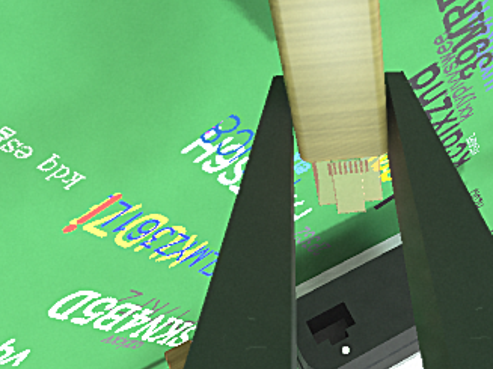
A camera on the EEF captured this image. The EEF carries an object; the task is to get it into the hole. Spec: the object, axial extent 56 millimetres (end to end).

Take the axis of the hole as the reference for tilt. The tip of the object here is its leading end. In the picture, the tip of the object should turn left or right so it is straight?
left
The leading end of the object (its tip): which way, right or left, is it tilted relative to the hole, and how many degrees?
Right, 5°
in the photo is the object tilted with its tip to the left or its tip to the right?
right
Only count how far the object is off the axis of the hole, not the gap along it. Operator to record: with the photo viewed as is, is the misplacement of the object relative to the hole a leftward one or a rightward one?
Rightward
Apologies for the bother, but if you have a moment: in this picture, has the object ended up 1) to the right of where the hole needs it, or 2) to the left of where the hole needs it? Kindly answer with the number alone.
1
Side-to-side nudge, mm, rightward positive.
-5.0 mm
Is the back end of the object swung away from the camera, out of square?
Yes
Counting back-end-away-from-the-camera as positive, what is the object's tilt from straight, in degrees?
10 degrees
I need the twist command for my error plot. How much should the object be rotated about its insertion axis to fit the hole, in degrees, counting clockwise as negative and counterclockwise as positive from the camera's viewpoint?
25°
